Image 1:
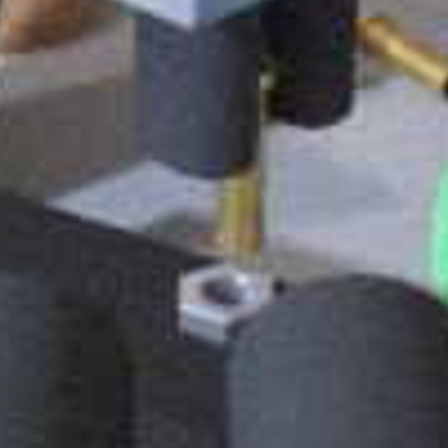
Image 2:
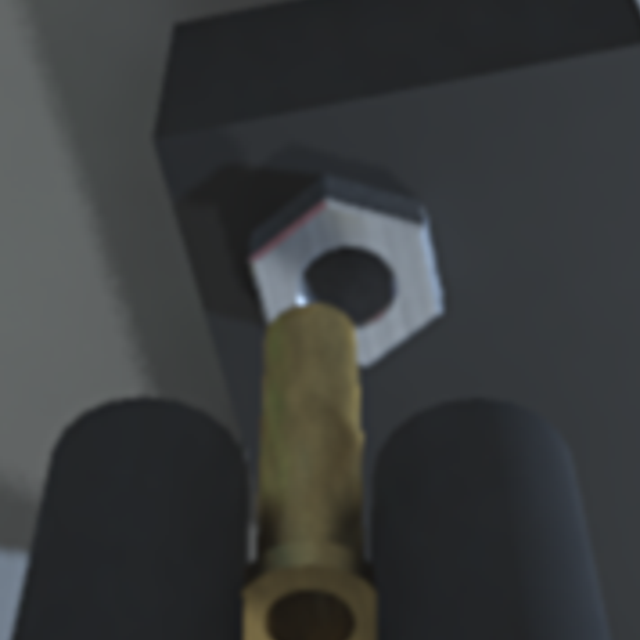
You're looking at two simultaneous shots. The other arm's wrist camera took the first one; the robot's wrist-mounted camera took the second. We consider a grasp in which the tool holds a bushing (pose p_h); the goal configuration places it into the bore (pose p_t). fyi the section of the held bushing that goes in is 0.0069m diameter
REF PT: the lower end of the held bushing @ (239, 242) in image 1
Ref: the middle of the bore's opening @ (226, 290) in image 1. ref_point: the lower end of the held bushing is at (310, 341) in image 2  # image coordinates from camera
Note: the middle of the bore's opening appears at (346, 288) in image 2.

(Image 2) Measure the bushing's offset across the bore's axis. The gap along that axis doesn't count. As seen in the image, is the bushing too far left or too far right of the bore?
Too far left

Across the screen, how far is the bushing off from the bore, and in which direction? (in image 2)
2.8 mm to the left
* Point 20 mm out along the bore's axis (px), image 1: (229, 171)
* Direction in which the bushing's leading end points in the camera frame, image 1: [-0.01, 0.89, 0.46]
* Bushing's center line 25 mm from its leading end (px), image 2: (310, 575)
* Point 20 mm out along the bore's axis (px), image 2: (351, 450)
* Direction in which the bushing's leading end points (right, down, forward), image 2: [0.01, -0.53, 0.85]
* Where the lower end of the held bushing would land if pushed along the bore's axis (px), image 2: (311, 290)
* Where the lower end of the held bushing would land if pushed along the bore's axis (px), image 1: (238, 282)

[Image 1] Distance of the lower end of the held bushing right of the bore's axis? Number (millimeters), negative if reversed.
1.7

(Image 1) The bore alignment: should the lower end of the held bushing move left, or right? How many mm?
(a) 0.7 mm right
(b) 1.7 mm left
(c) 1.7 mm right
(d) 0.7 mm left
b
